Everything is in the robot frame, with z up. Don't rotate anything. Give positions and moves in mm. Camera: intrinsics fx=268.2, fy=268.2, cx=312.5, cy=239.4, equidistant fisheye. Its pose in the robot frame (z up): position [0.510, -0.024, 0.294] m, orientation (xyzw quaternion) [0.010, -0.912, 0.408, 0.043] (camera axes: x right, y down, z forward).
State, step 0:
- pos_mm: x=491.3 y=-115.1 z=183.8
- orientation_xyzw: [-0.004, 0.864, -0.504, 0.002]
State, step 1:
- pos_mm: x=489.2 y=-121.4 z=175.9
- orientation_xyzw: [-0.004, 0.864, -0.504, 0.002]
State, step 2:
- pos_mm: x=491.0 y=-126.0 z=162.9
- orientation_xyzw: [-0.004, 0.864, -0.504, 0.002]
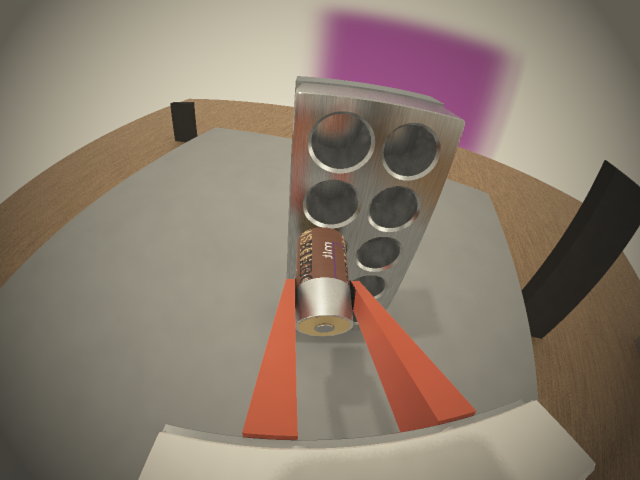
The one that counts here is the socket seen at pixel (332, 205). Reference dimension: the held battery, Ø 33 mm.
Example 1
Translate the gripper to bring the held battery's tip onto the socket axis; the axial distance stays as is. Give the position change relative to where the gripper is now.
x=-5.1 y=0.0 z=25.5

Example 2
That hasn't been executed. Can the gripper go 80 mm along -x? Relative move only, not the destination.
x=-80.0 y=0.0 z=0.0
